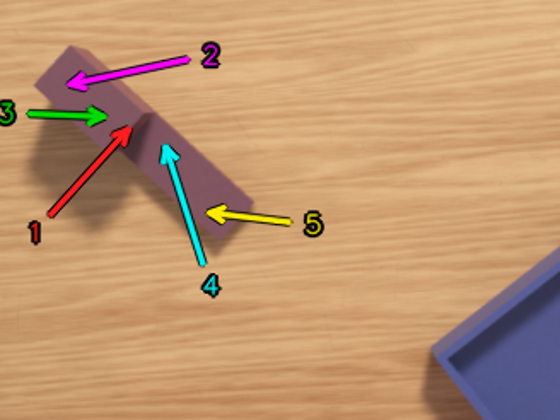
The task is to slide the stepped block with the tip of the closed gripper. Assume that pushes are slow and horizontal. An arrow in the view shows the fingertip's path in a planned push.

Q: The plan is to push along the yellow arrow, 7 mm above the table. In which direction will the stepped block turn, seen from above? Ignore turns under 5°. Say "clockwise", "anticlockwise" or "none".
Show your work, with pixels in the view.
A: The push goes from [288, 222] to [209, 212].
In the view, it goes mostly left.
The center of mass is at [118, 117].
The push's line passes below the center of mass.
Pushing left, below the center of mass, turns it clockwise.
Answer: clockwise
